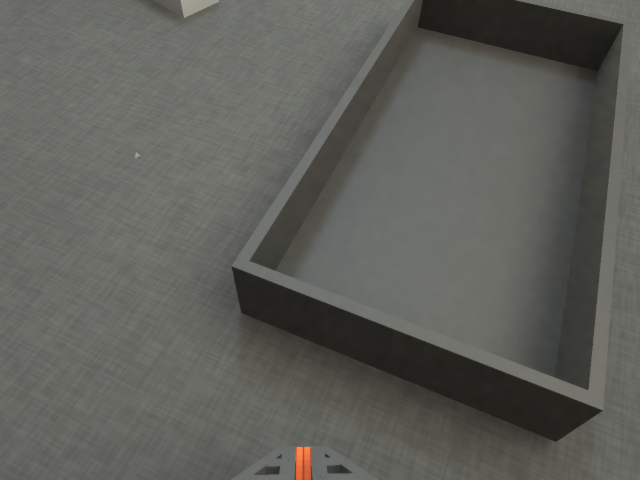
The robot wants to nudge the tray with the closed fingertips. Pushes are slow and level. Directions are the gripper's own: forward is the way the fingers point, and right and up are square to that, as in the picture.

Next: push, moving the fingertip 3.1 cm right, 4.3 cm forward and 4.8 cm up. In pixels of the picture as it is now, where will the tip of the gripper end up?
(396, 250)

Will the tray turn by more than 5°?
No

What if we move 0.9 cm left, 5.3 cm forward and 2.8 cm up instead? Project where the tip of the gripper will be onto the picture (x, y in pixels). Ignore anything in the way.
(277, 303)
